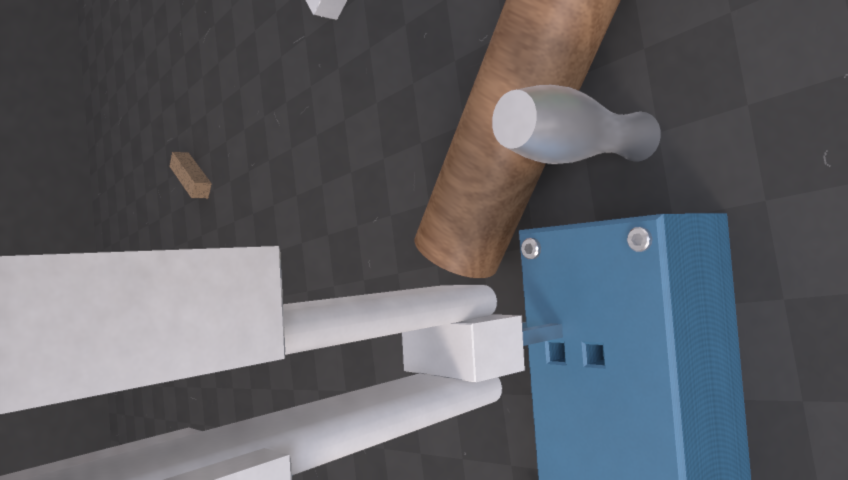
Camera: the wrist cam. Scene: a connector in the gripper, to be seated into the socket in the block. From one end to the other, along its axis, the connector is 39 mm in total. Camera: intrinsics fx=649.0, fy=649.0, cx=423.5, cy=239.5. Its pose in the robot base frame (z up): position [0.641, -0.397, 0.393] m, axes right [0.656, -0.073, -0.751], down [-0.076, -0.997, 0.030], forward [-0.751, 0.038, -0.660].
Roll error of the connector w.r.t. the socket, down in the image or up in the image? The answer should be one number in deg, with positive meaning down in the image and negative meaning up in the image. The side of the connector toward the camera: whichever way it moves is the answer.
2

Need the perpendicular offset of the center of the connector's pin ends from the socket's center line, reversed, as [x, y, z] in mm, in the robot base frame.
[10.7, -6.2, 0.0]

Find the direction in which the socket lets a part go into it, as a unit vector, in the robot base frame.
[0.00, 0.00, -1.00]

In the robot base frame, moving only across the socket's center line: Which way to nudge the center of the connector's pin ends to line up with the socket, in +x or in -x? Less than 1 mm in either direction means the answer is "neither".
+x

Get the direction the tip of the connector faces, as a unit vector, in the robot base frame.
[0.00, 0.00, -1.00]

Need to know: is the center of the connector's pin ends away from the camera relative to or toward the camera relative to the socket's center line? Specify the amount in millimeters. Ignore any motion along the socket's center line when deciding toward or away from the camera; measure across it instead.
9.2 mm away

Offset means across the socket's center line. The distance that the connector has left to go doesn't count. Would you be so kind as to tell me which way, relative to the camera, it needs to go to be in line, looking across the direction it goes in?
Toward the camera

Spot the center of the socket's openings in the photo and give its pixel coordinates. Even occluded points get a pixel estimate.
(573, 353)

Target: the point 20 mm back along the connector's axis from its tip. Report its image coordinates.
(489, 338)

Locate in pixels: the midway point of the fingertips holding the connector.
(469, 341)

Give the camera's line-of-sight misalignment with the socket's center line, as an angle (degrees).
37

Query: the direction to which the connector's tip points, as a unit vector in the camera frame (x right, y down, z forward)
[0.75, -0.03, 0.66]

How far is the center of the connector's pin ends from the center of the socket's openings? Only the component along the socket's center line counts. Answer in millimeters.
0.1 mm

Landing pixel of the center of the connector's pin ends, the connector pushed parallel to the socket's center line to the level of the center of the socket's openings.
(539, 329)
